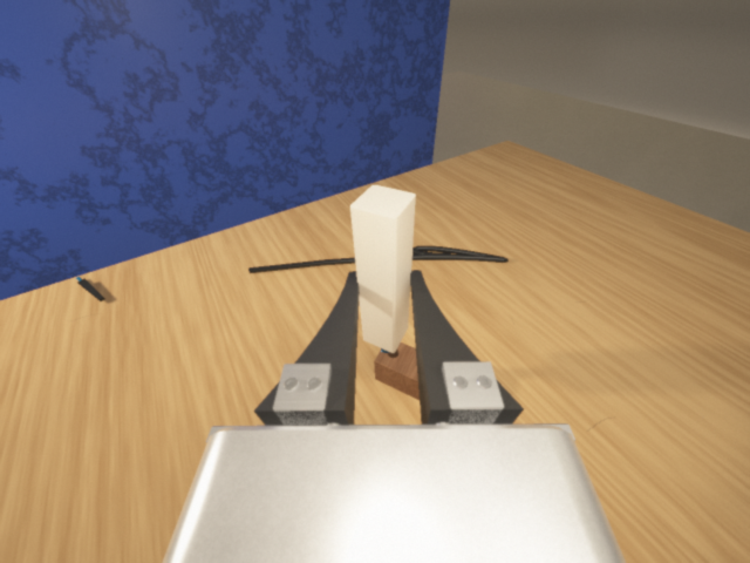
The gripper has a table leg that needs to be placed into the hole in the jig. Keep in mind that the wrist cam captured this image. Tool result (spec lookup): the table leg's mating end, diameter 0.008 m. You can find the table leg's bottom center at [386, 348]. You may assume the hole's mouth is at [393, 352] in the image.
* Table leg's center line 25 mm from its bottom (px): [385, 327]
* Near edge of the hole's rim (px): [393, 358]
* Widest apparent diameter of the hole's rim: 12 px
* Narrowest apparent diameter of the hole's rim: 11 px
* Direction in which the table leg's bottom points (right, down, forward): [0.03, 0.71, 0.71]
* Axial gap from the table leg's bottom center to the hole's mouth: 12 mm
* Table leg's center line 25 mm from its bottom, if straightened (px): [386, 327]
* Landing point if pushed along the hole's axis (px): [386, 357]
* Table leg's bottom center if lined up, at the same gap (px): [393, 343]
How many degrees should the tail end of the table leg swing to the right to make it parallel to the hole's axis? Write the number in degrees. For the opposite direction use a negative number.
1
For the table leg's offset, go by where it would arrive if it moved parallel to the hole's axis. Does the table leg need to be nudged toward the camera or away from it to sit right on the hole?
Away from it
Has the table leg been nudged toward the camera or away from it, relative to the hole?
Toward it
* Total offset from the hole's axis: 7 mm
